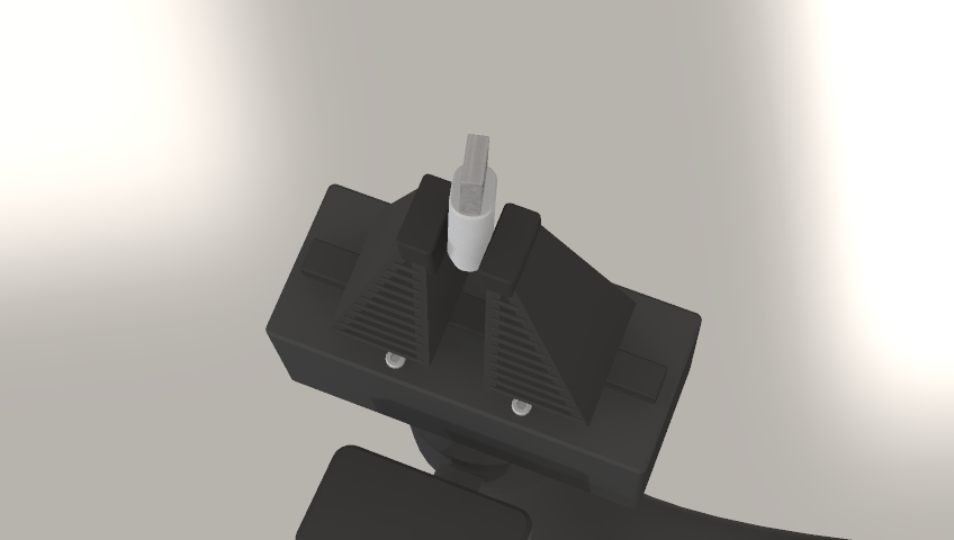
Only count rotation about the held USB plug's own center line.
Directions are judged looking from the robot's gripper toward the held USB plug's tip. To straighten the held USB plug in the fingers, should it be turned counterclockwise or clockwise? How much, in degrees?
Counterclockwise, 14.5°
